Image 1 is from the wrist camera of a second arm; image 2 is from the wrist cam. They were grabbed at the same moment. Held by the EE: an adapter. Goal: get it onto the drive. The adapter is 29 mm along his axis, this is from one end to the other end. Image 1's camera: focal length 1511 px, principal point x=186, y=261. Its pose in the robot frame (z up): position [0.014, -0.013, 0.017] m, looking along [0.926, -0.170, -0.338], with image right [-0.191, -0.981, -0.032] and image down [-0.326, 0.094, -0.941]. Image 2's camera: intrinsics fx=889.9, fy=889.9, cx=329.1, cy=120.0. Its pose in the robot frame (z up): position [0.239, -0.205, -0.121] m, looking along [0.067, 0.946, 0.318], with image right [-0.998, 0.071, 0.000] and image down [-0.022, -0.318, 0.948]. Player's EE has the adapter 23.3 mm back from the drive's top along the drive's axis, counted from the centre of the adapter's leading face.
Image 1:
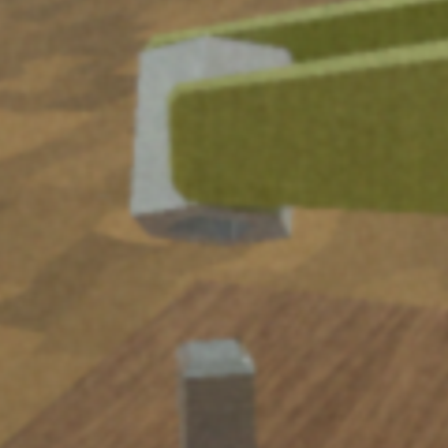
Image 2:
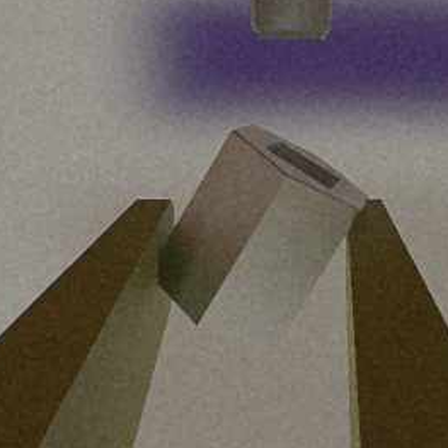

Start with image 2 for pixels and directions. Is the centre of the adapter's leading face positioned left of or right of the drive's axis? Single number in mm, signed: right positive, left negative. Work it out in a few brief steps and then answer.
Leading end at x=303, y=164, drive at x=293, y=33
Gap along the axis ≈ 23.3 mm
Pushed straight on, it lands at x=302, y=33
Its miss has a component of 9.4 px right
Scale that way ≈ 6.04 px/mm
Offset = 9.4 / 6.04 = 1.6 mm
Answer: 1.6

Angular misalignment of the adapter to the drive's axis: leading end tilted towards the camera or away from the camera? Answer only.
Away

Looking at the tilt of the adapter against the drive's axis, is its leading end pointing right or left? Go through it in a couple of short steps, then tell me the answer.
Leading end at x=303, y=164
20 mm back along its center line: x=246, y=259
If it were straight, that would be at x=304, y=267
The difference has a component of 58.0 px left
At about 5.59 px/mm, that's 58.0 / 5.59 = 10.4 mm
Its back end leans asin(10.4 / 20) = 31° that way, so its leading end points right
Answer: Right

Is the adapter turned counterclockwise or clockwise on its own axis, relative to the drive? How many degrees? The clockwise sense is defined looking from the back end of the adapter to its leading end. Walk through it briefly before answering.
Across its leading end, its midline runs from x=242, y=125 to x=365, y=203
Matched to the drive, that would run from x=240, y=127 to x=365, y=199
So it's rolled about 12° counterclockwise
Answer: Counterclockwise, 12°
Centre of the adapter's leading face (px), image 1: x=212, y=228
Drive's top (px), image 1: x=214, y=350
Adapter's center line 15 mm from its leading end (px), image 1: x=216, y=143
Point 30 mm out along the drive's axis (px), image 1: x=210, y=187
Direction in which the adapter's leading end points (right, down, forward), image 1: [-0.05, 0.98, -0.21]
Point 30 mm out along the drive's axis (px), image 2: x=295, y=199
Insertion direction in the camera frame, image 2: [0.00, -0.95, -0.32]
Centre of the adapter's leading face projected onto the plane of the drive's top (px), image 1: x=215, y=353
